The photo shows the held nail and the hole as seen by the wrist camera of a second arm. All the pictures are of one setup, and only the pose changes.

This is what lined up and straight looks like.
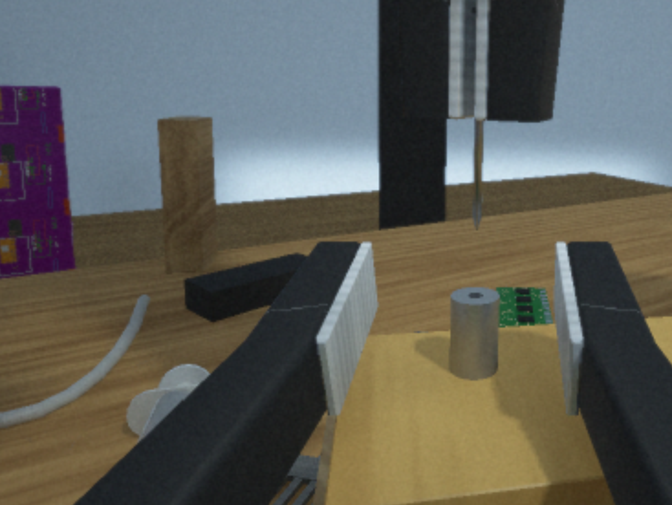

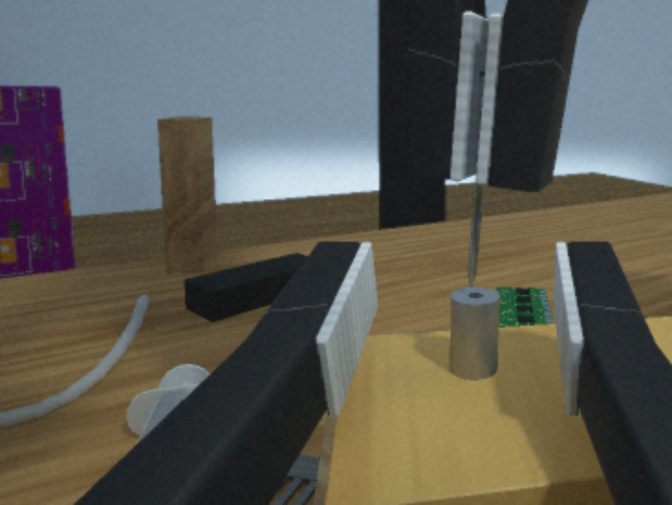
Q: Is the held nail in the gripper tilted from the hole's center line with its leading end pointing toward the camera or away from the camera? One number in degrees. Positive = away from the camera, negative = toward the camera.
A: 0.7

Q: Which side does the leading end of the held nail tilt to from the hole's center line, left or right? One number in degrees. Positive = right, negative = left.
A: -3.6

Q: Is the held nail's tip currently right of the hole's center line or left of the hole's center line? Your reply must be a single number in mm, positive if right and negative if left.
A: -1

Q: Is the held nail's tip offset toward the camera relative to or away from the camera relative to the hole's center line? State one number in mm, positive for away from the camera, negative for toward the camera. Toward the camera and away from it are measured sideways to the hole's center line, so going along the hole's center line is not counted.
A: 0
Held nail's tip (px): (470, 287)
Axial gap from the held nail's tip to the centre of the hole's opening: 2 mm

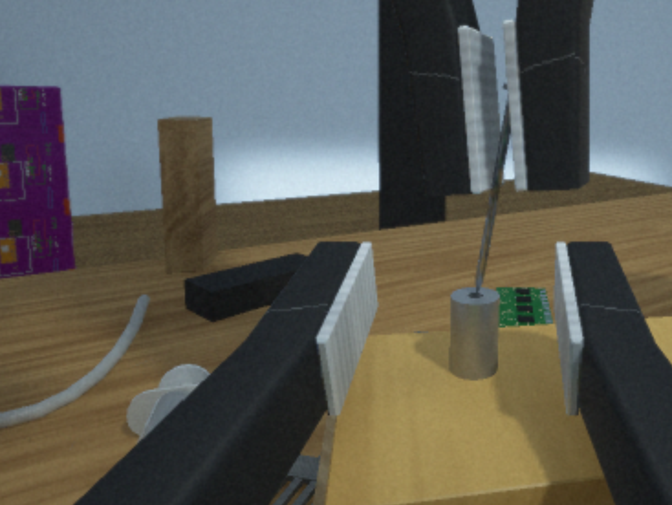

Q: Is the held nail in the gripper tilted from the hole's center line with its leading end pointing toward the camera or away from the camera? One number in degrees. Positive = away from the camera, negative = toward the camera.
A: 6.5

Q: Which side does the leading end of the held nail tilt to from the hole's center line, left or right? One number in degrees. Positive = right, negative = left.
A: -8.1

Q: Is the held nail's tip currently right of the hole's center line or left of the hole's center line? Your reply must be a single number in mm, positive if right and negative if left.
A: 0

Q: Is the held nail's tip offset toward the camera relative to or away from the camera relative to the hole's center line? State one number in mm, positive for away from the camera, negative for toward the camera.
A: 1
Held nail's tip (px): (477, 292)
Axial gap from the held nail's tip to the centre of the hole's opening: 0 mm

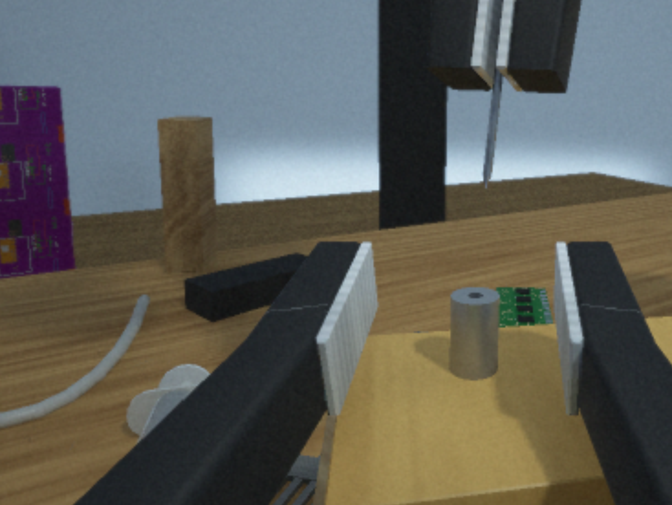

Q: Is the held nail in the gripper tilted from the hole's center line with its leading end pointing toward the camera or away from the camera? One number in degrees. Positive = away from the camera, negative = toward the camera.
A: -15.7

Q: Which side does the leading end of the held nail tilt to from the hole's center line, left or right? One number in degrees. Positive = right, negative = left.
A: -5.2

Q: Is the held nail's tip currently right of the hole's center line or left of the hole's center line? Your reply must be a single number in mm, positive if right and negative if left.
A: 2

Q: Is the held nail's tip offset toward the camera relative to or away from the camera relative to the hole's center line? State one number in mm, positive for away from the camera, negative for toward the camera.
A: 1
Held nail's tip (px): (485, 188)
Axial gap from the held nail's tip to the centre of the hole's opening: 22 mm

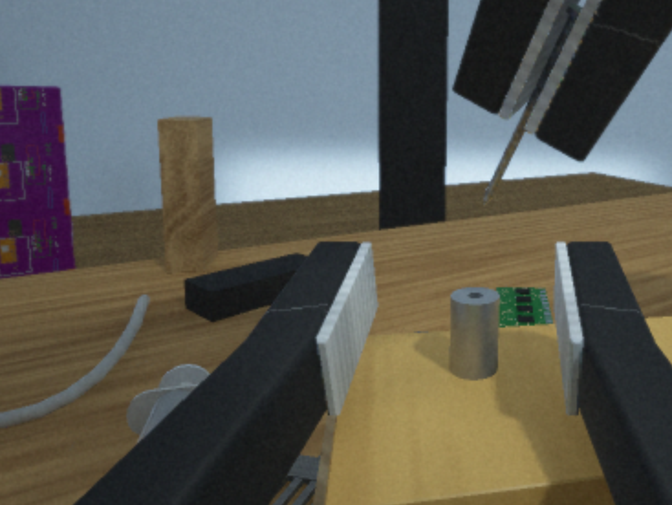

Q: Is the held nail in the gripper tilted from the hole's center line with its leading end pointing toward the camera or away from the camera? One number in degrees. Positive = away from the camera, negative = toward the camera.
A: 25.2

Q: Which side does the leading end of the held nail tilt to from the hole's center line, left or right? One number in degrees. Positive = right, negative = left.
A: -19.8

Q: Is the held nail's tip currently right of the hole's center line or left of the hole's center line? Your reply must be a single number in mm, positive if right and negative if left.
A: 1

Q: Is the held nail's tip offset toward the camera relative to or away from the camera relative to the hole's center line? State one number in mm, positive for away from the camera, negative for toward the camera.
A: 1
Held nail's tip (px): (483, 205)
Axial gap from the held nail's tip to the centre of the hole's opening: 18 mm
